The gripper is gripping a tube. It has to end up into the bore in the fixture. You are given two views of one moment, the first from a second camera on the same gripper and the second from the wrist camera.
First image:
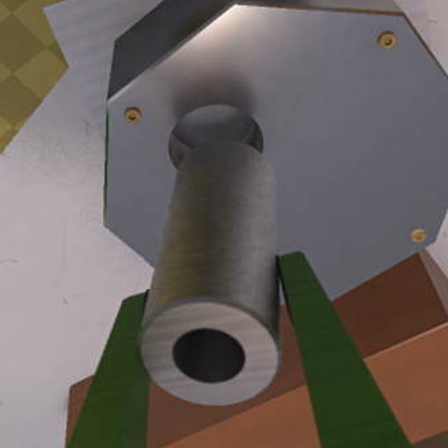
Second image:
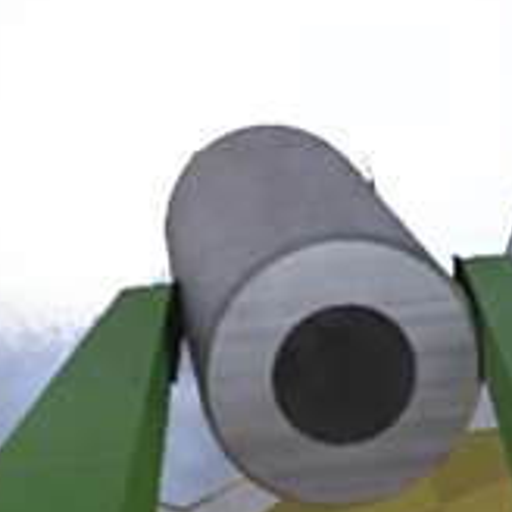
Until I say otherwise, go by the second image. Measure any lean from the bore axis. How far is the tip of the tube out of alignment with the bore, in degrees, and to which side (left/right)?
6.6 degrees, left
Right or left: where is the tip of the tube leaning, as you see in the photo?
left
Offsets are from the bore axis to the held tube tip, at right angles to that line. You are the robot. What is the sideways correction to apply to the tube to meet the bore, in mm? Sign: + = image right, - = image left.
+1.1 mm
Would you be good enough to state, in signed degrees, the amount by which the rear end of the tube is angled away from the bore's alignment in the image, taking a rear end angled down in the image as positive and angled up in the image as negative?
+7.2°
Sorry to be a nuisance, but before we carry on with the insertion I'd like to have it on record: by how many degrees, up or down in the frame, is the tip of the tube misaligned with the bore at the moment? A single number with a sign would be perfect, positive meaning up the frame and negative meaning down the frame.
+7.2°
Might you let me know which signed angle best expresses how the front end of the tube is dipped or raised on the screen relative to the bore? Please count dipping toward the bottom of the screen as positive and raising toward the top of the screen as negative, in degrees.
-7.2°
